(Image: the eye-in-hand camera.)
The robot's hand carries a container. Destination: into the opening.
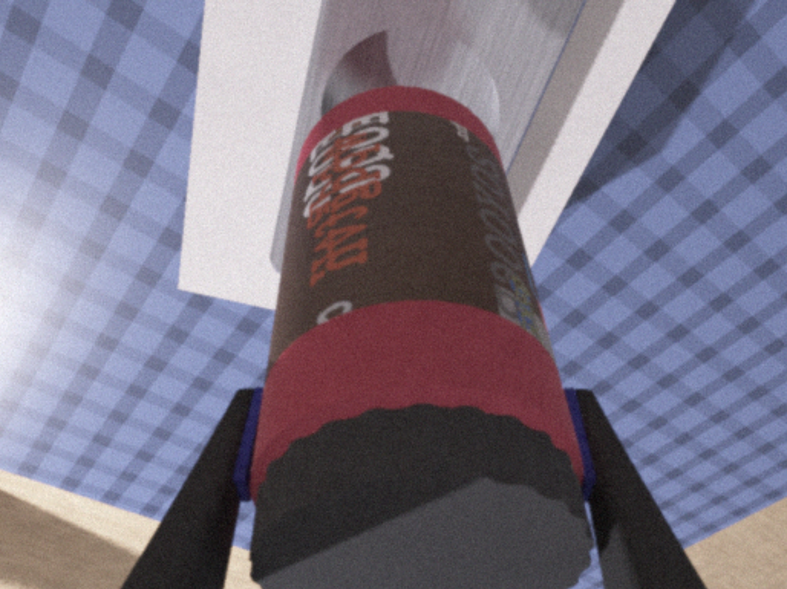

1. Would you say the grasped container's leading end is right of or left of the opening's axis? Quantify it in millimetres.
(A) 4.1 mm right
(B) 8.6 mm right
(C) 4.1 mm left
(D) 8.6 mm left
C
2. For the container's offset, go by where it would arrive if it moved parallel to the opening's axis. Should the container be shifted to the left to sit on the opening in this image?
No
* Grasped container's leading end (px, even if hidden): (400, 184)
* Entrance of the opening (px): (410, 122)
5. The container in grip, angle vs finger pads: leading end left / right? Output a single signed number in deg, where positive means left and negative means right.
3
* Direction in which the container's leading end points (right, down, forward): [-0.05, -0.73, 0.68]
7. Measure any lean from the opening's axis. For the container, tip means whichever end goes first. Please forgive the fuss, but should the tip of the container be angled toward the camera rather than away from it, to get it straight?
No
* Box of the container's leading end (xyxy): [303, 91, 494, 260]
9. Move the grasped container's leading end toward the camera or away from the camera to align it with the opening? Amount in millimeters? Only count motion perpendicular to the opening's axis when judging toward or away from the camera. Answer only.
Away, 2.8 mm
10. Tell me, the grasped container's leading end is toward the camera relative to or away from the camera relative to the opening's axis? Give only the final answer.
Toward
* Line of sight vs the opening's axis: 24°
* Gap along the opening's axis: 45.5 mm
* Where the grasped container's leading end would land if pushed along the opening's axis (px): (397, 114)
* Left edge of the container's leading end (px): (305, 190)
